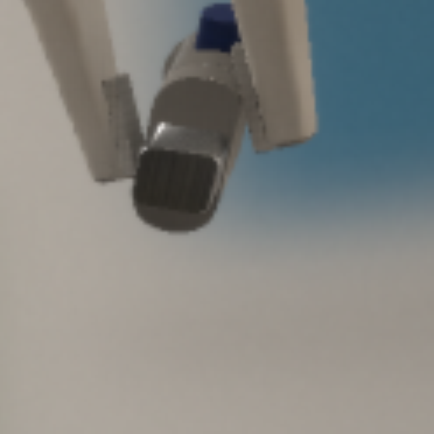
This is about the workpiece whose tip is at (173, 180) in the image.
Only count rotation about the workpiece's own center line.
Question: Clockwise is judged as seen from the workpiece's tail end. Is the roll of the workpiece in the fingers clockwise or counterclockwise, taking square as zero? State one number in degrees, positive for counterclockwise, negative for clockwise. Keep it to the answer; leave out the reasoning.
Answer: 25.9
